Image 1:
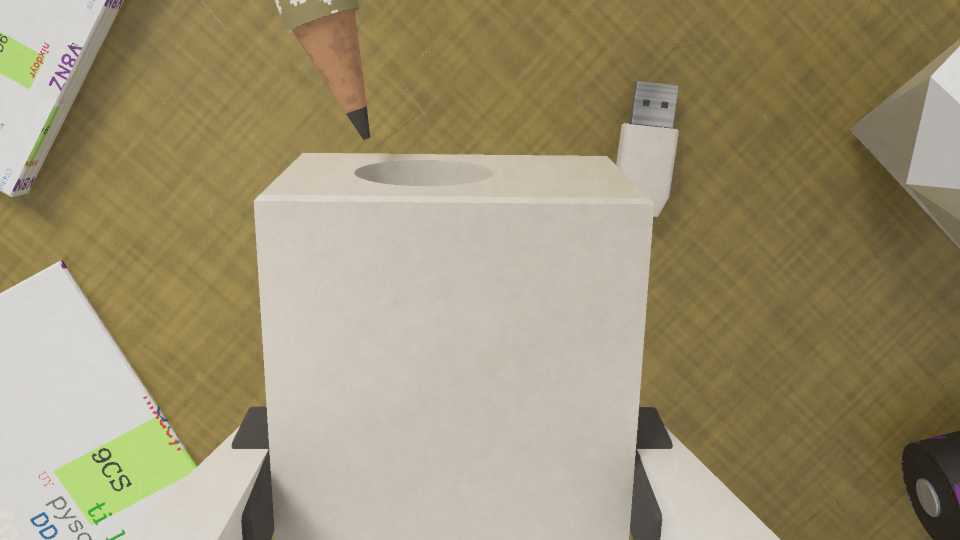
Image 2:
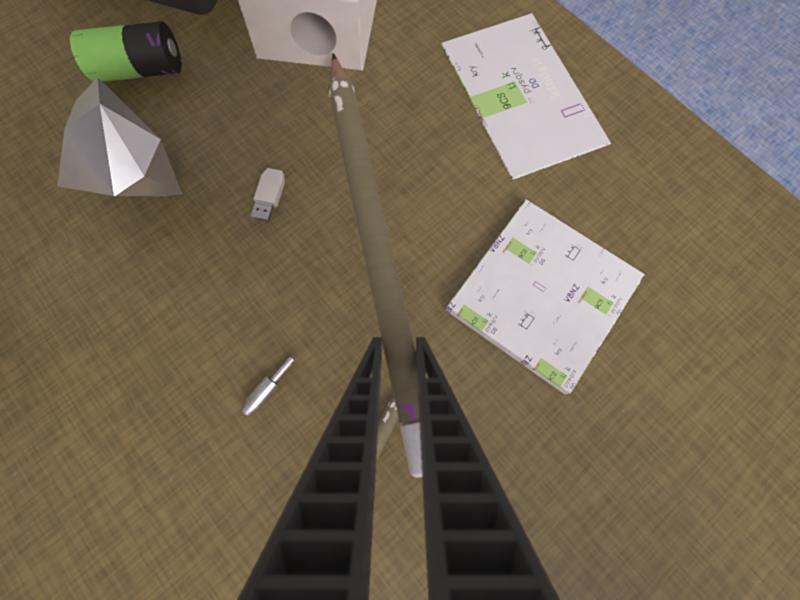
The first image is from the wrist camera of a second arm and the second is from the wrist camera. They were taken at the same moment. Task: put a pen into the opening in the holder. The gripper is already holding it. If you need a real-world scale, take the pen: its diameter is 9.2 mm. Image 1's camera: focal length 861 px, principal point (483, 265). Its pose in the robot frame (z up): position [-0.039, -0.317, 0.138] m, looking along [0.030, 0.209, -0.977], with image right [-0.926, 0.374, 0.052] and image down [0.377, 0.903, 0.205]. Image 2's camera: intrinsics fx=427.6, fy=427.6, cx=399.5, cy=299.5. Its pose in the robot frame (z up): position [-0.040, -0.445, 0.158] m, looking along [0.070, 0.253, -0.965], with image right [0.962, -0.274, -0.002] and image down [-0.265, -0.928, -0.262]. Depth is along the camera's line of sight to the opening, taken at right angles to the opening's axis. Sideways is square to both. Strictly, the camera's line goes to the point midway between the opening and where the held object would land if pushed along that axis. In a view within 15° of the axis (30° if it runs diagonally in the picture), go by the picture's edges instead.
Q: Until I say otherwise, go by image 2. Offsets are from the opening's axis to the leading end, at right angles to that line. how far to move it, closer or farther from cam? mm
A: closer, 1.6 mm
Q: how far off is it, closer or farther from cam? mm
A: farther, 1.6 mm
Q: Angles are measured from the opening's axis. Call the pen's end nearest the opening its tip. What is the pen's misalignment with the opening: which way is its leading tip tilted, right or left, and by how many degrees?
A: Left, 19 degrees
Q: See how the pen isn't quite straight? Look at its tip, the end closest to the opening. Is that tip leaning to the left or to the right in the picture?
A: Left
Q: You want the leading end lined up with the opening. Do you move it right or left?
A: left
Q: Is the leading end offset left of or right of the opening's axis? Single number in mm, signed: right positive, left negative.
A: 8.3
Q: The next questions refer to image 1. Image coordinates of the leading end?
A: (366, 138)
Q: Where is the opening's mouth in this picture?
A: (424, 172)
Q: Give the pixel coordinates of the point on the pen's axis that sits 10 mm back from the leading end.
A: (337, 59)
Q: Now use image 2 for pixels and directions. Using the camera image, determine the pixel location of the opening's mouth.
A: (313, 34)
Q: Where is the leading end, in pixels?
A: (333, 54)
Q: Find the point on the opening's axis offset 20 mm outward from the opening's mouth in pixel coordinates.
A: (302, 76)
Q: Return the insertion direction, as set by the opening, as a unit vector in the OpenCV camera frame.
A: [0.12, -0.93, 0.35]
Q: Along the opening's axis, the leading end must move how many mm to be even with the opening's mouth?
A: 3.3 mm
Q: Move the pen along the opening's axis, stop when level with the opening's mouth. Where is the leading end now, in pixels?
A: (334, 47)
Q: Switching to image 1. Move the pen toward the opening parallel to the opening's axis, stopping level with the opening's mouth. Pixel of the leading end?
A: (367, 164)
